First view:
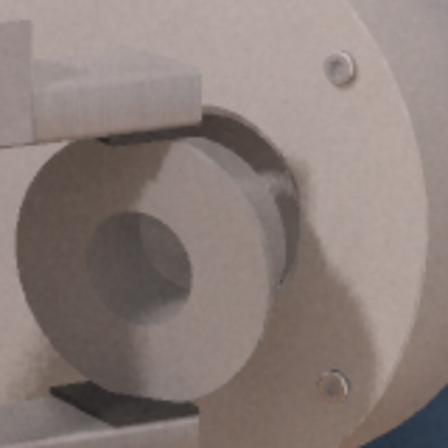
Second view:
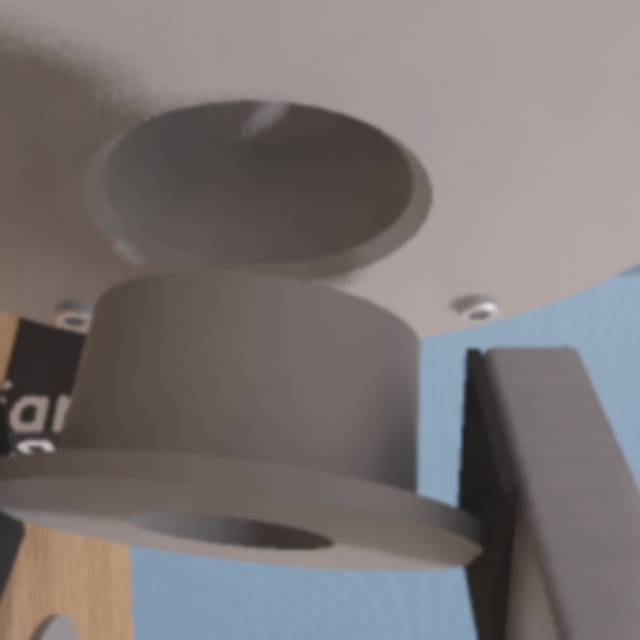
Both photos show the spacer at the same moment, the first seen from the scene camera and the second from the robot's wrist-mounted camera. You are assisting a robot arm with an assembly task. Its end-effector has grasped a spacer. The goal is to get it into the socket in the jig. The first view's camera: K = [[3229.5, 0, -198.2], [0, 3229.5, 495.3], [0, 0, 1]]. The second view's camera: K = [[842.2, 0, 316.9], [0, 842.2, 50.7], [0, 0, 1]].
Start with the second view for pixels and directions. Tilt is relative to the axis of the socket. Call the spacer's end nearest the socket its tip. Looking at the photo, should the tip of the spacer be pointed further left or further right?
It should be pointed further left.
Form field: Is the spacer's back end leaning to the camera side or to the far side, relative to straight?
The back end leans 4.7° to the far side.
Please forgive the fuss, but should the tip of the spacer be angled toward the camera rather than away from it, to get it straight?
No
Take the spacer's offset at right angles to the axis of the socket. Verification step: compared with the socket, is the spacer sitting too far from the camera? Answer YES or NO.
YES
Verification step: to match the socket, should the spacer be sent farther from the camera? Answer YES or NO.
NO
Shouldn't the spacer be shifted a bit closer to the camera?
Yes
